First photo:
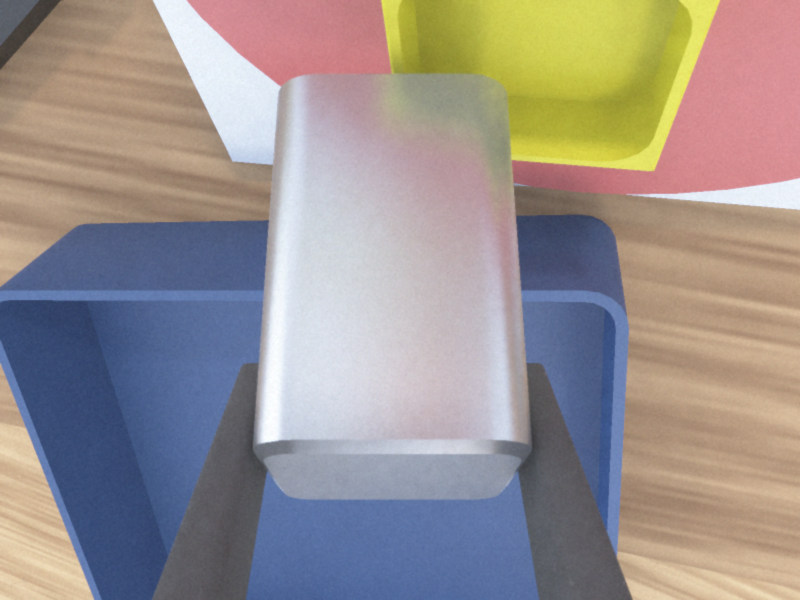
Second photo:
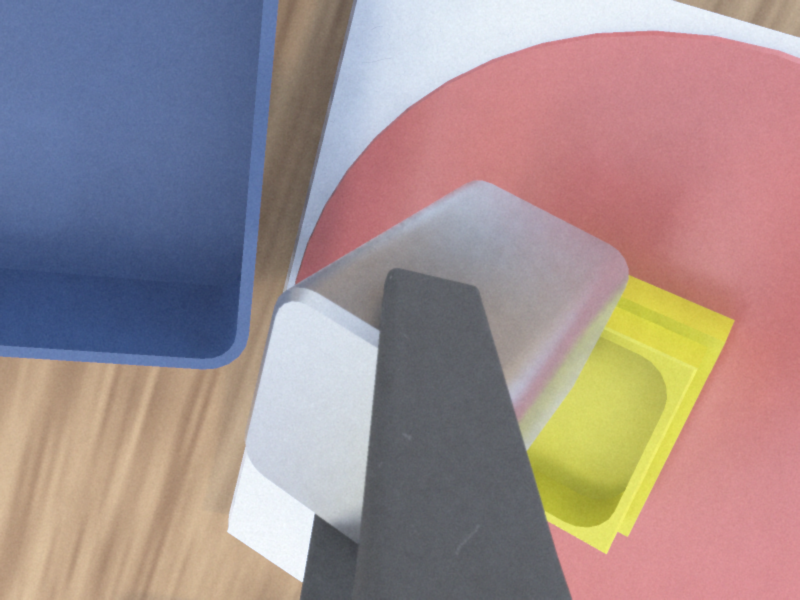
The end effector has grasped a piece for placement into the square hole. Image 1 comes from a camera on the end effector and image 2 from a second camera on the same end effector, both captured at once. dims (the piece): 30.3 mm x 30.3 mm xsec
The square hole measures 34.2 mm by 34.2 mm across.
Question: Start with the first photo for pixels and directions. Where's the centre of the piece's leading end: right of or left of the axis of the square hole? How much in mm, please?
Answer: 18.0 mm left
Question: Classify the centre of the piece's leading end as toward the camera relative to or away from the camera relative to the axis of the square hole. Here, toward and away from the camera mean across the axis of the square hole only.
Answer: Away
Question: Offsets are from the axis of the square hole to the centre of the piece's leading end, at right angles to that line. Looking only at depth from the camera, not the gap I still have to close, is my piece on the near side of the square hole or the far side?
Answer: It's on the far side.
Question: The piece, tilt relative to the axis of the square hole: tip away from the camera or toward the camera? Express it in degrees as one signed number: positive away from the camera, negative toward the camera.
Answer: +1
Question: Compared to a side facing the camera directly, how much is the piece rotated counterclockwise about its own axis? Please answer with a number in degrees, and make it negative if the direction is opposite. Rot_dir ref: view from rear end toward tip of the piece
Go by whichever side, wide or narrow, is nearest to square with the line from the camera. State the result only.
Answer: 0
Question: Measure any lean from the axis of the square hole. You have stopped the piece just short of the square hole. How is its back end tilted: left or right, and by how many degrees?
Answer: Right, 9°
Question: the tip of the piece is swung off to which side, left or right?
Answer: left
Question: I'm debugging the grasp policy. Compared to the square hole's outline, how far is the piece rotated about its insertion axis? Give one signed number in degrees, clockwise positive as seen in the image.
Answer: 5°
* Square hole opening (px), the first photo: (534, 82)
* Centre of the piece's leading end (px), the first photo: (392, 136)
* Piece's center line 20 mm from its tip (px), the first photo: (392, 261)
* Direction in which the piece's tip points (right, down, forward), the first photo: [0.00, -0.92, 0.40]
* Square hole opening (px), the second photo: (543, 413)
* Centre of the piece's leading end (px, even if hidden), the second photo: (516, 289)
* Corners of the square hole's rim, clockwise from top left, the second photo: (486, 283), (681, 373), (599, 541), (429, 446)
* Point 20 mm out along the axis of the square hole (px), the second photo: (501, 461)
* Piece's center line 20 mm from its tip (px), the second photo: (463, 340)
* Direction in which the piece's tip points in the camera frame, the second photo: [0.51, -0.37, 0.78]
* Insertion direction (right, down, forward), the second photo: [0.47, -0.23, 0.85]
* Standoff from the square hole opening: 2.5 mm
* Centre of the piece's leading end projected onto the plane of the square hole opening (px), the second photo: (522, 286)
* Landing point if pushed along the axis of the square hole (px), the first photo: (395, 122)
